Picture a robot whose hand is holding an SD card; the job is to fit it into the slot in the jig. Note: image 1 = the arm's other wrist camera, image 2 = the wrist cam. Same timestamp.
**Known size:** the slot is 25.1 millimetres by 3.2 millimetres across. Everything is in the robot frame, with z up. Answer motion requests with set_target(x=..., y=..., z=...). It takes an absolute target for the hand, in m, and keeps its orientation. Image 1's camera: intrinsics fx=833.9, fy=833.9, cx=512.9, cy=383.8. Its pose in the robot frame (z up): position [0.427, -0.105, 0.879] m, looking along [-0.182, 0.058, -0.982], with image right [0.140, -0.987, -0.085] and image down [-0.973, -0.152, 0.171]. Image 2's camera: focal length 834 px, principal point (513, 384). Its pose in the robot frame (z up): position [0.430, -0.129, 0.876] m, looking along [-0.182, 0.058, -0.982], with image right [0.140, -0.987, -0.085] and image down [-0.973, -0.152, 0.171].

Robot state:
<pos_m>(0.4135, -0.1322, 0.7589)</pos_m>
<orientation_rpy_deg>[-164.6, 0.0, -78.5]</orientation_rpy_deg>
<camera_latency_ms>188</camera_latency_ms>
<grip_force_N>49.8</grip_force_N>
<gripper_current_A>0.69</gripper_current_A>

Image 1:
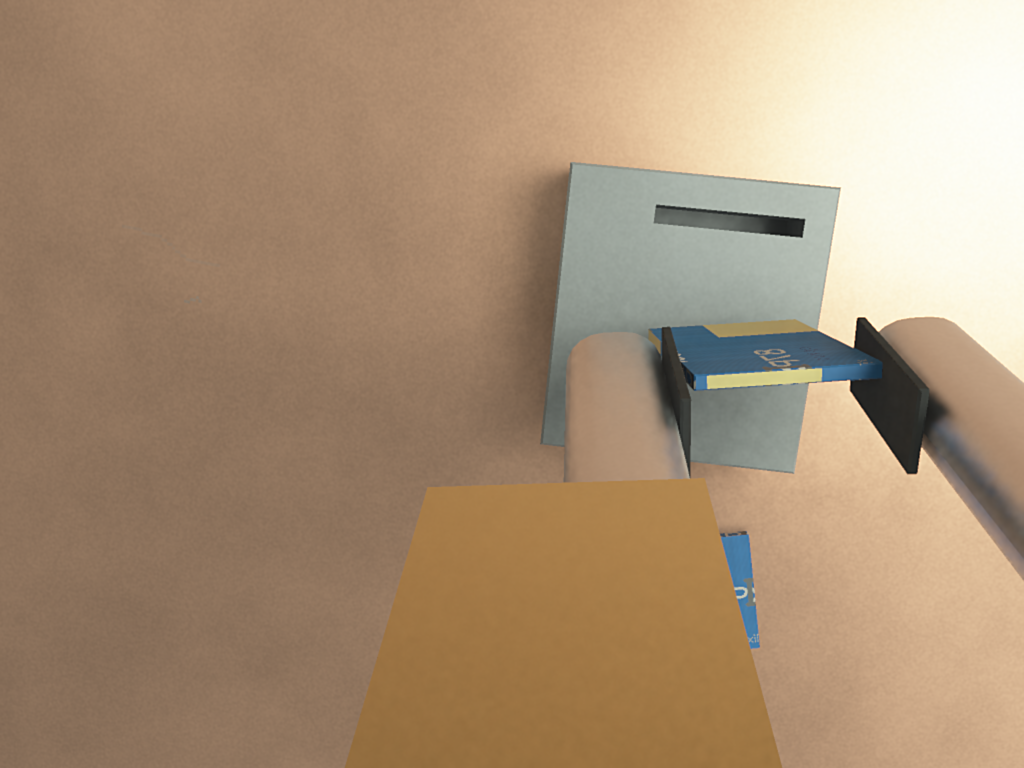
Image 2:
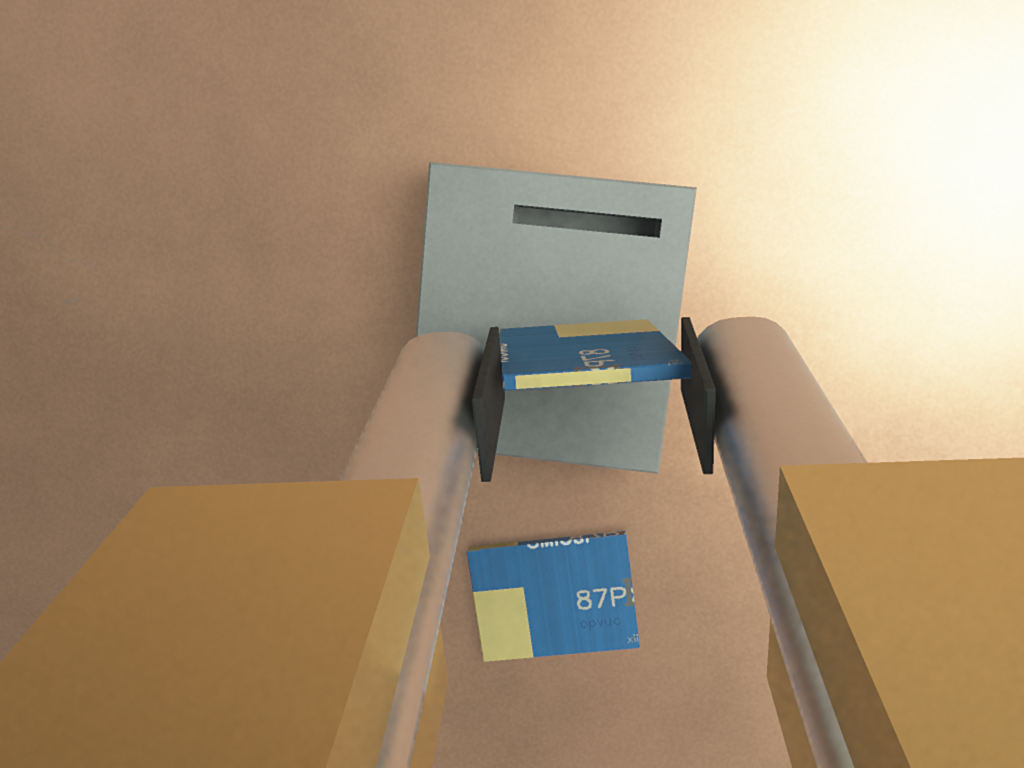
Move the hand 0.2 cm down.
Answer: set_target(x=0.4135, y=-0.1322, z=0.7569)
